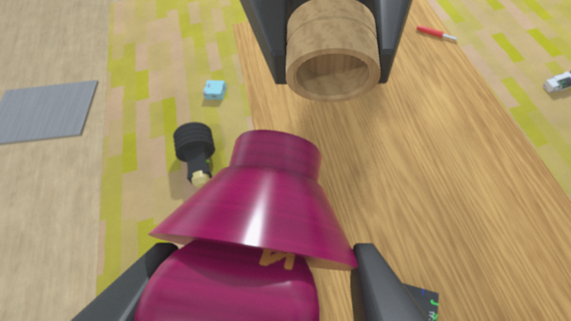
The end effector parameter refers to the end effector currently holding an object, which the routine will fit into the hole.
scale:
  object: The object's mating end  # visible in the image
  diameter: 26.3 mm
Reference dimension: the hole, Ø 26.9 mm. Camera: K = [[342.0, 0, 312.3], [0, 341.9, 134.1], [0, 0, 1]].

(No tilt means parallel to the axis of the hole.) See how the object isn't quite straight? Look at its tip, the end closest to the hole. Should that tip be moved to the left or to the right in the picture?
Left
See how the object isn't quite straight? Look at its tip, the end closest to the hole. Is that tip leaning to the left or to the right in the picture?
Right
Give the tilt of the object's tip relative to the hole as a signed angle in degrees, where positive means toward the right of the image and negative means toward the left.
+9°
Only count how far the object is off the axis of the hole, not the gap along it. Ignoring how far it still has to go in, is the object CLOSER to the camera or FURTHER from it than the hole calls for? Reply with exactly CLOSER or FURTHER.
CLOSER
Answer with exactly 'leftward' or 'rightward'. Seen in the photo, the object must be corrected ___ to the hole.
rightward
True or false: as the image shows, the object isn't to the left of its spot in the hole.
False
